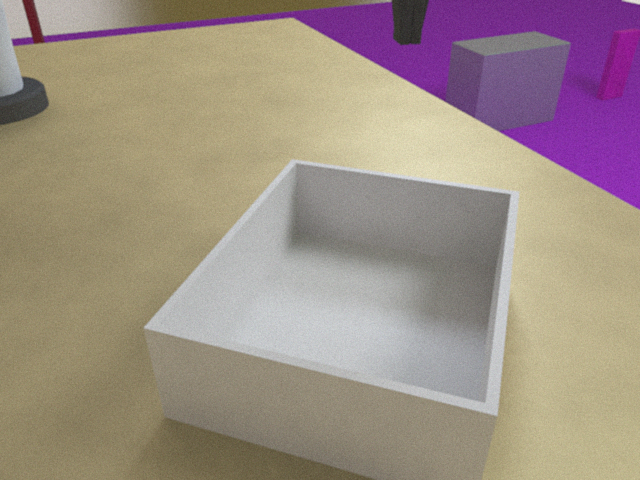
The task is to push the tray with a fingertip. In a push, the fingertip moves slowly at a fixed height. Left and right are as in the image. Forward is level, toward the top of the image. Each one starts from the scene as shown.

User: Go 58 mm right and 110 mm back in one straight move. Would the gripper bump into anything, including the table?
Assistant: No.

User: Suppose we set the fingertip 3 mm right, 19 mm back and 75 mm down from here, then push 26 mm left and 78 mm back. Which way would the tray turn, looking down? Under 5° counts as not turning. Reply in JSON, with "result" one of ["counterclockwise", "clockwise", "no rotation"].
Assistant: {"result": "no rotation"}

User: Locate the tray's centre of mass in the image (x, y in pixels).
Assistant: (360, 304)

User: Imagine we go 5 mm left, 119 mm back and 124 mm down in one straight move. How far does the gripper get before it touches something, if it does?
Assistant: About 85 mm

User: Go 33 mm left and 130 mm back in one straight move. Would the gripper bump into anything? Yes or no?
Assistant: No

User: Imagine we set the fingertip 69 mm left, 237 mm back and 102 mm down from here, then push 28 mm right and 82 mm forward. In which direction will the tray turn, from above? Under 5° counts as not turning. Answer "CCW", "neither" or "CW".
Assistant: neither

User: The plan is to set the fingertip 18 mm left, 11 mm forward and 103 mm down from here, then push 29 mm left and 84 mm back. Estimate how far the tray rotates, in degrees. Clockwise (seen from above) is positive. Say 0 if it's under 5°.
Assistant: -14

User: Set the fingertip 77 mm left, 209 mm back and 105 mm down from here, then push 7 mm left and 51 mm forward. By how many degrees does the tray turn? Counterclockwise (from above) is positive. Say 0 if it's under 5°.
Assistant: -14

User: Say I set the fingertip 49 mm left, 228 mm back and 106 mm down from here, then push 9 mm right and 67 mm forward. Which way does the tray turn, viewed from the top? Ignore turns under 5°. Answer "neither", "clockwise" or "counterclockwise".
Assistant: neither

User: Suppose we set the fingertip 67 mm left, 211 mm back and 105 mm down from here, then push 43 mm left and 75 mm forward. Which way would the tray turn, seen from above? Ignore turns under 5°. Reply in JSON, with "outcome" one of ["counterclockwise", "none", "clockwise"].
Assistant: {"outcome": "clockwise"}
